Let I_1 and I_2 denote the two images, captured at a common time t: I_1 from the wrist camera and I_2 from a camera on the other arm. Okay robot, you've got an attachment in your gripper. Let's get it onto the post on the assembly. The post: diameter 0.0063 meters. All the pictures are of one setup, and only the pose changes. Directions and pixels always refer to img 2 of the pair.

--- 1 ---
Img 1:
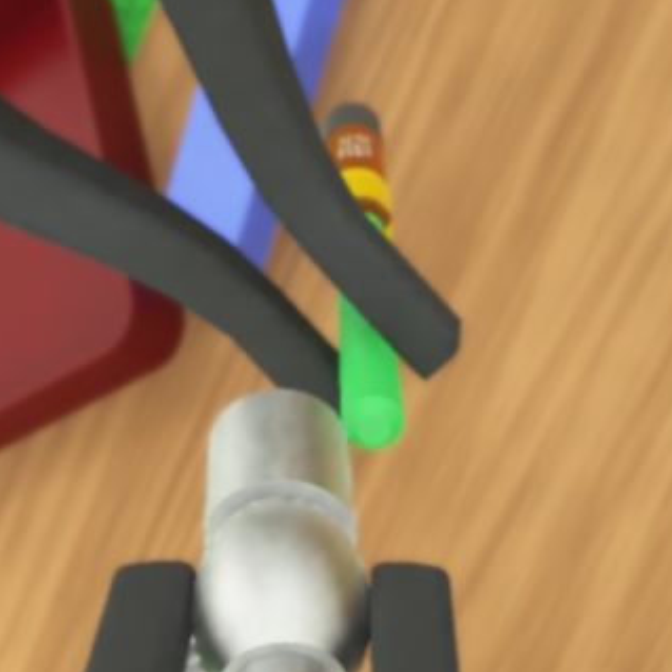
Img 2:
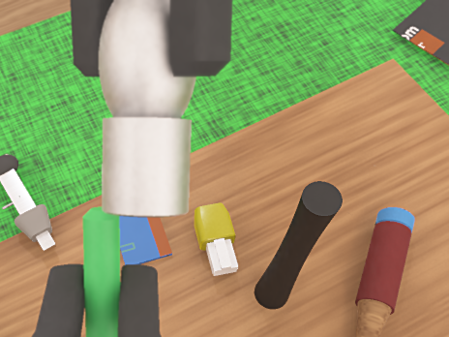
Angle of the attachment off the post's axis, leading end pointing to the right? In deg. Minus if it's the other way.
-1
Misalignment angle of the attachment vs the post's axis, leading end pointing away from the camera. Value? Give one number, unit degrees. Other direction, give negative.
-4
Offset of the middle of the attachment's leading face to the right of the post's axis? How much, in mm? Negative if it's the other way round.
7.3
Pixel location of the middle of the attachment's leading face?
(145, 211)
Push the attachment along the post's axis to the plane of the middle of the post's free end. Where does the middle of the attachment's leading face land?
(145, 215)

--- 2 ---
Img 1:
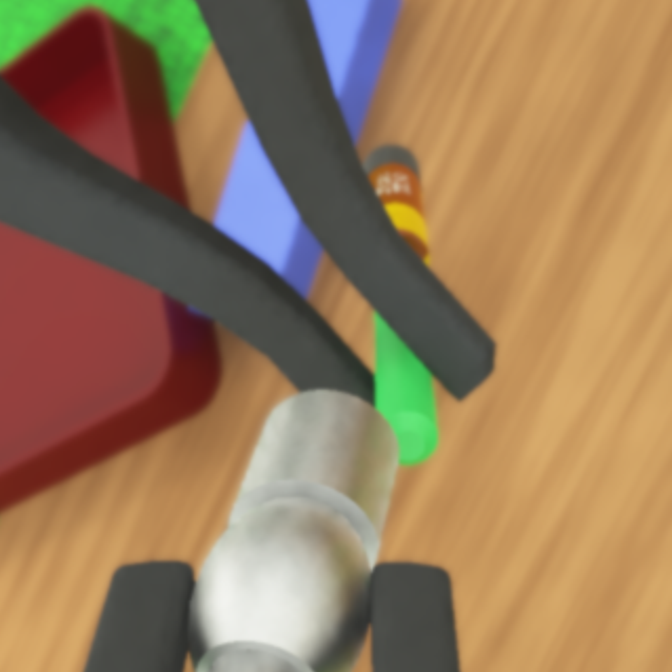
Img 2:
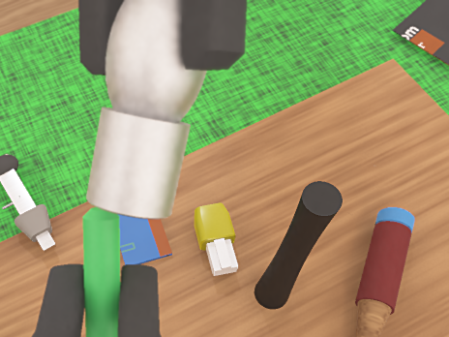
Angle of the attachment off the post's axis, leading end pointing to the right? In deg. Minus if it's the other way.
-11
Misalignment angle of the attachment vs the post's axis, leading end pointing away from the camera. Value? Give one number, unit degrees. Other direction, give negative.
2
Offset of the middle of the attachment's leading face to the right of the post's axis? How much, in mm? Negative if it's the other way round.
4.6
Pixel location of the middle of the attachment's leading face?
(128, 206)
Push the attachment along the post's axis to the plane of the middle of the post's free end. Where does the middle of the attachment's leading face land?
(128, 215)

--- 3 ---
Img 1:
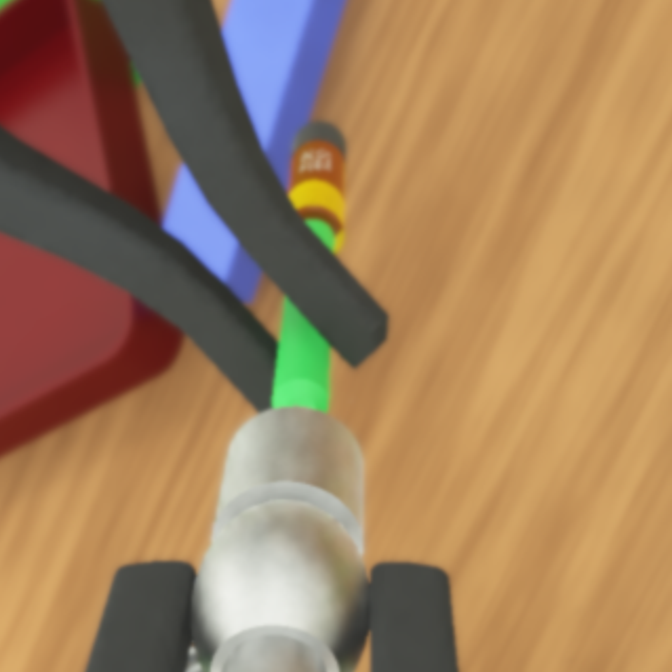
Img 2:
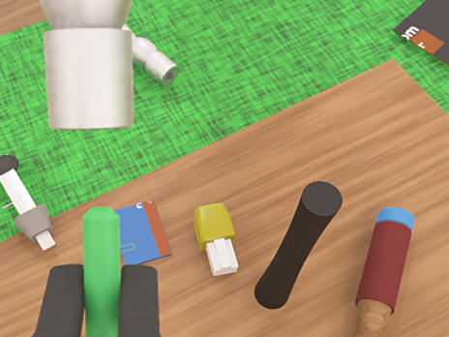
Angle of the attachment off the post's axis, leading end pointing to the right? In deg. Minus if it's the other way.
1
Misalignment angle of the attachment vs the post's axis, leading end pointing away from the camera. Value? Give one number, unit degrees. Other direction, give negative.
2
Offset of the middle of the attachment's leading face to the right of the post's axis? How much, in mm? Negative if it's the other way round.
-1.3
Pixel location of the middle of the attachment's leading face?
(91, 126)
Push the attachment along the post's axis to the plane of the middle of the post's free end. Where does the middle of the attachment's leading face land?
(93, 209)
